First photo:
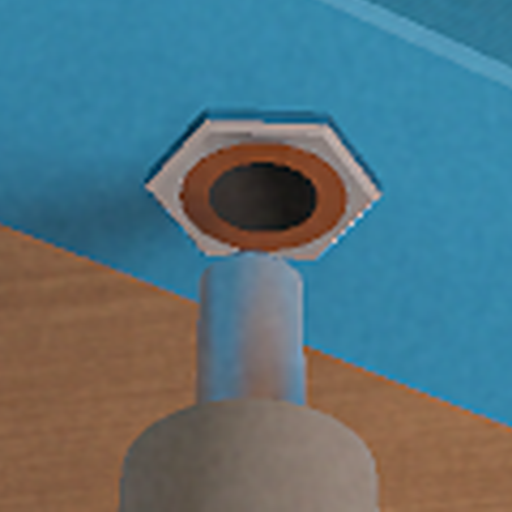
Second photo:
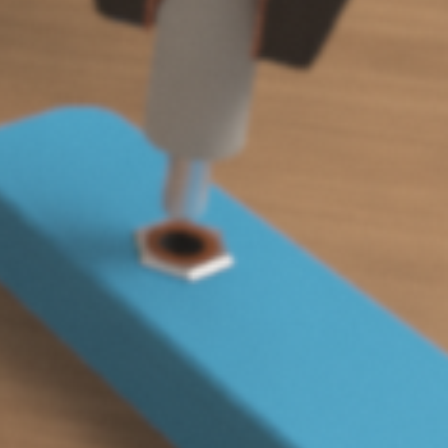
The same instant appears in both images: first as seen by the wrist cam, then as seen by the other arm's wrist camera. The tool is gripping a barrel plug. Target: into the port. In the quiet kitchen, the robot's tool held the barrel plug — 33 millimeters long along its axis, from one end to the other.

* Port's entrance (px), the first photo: (263, 197)
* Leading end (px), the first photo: (250, 273)
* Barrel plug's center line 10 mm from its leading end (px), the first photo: (248, 457)
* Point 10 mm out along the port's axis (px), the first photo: (259, 369)
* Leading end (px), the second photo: (181, 212)
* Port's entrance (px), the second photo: (181, 243)
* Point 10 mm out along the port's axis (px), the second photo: (190, 176)
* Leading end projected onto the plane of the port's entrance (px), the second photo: (177, 242)
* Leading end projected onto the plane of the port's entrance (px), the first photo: (252, 198)
